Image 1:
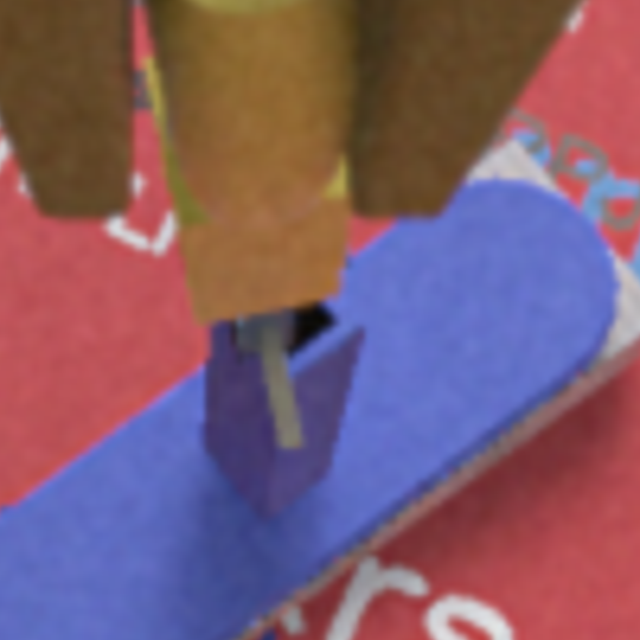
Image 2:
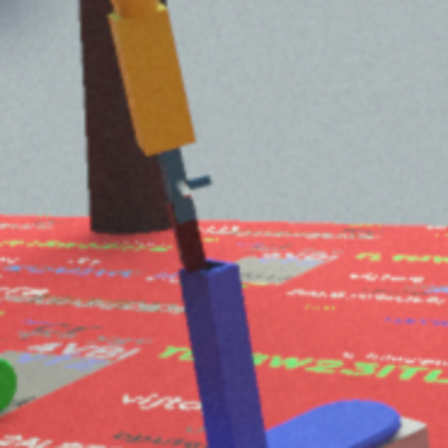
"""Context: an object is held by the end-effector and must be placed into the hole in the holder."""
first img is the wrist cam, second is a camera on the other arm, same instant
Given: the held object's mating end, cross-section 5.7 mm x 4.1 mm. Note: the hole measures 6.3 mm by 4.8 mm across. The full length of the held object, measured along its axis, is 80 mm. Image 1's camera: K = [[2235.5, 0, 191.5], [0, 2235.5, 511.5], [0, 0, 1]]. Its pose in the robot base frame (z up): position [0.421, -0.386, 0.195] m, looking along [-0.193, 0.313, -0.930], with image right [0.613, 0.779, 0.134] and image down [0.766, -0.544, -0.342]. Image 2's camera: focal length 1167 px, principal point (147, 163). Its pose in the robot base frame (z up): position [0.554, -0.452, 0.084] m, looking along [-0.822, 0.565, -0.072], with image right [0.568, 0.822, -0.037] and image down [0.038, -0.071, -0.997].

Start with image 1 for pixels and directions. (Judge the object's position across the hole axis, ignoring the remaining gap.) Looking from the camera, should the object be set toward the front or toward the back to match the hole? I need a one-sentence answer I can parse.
It should be set toward the back.

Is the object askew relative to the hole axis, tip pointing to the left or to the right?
right

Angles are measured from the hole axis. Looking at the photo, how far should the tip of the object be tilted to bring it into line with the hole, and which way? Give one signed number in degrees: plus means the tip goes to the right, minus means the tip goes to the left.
-2°

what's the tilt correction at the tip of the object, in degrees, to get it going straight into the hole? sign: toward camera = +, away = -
+8°

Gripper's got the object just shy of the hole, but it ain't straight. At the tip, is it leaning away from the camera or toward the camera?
Away

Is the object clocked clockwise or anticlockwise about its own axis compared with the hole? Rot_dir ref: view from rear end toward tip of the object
clockwise

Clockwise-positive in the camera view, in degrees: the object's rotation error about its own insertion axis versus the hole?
26°
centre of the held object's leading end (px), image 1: (255, 322)
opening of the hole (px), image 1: (288, 309)
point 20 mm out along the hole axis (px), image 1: (304, 203)
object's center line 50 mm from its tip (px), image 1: (247, 114)
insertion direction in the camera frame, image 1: [-0.01, 0.25, 0.97]
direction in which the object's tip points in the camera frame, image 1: [0.04, 0.13, 0.99]
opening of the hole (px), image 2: (207, 265)
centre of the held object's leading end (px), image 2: (194, 266)
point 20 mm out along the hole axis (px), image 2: (190, 160)
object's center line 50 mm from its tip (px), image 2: (135, 1)
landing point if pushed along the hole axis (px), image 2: (194, 269)
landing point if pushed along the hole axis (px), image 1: (255, 325)
